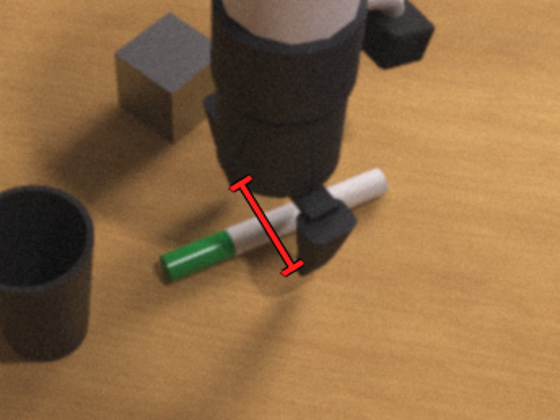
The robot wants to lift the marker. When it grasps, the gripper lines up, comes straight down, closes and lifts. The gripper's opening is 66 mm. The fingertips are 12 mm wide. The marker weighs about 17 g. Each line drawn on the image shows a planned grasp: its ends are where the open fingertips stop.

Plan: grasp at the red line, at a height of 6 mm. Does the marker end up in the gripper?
Yes
